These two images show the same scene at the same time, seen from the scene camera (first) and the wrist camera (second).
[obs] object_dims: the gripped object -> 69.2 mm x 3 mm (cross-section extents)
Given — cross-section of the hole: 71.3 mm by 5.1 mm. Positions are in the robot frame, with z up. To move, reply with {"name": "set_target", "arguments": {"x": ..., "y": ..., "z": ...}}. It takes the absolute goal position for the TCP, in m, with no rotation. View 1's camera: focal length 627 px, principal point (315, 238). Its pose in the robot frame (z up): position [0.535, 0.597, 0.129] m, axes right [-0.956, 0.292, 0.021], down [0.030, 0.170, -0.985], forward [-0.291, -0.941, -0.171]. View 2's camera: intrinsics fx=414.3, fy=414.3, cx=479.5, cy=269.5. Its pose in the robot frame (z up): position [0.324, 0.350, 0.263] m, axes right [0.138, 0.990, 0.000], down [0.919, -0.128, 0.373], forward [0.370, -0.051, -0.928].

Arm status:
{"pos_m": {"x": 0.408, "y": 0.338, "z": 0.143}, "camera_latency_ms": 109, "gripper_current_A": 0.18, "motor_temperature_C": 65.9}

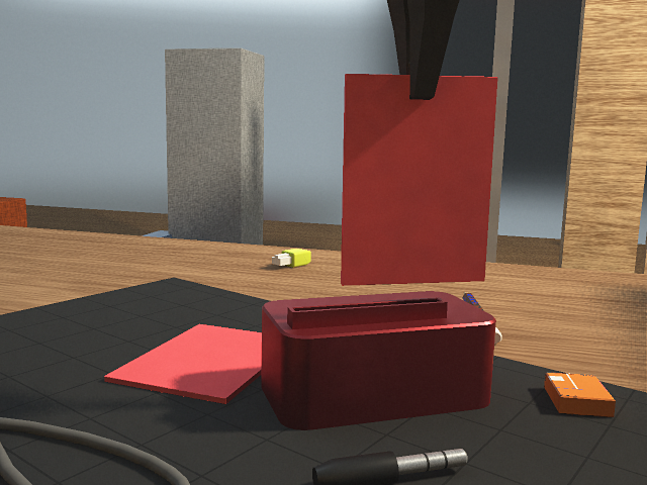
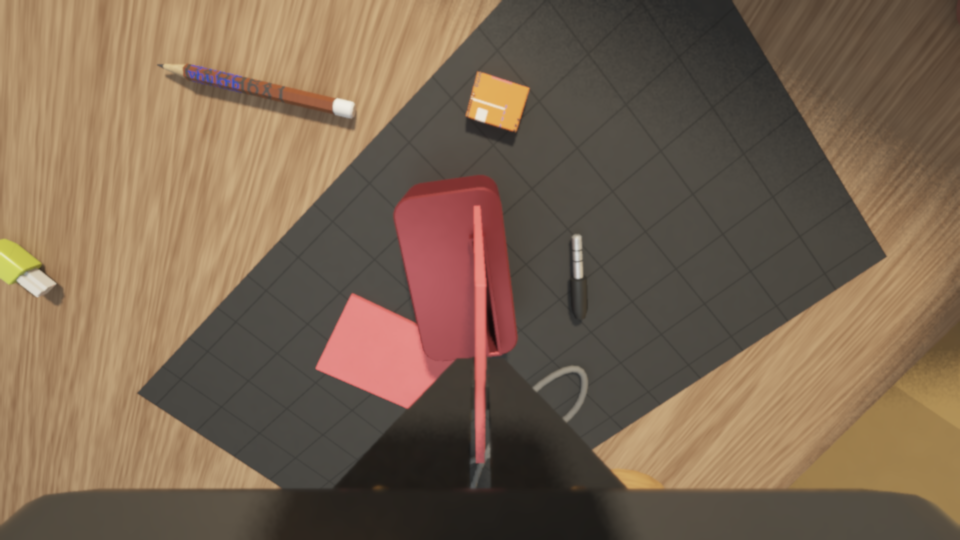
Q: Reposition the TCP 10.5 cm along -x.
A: {"name": "set_target", "arguments": {"x": 0.303, "y": 0.338, "z": 0.143}}

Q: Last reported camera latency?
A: 109 ms
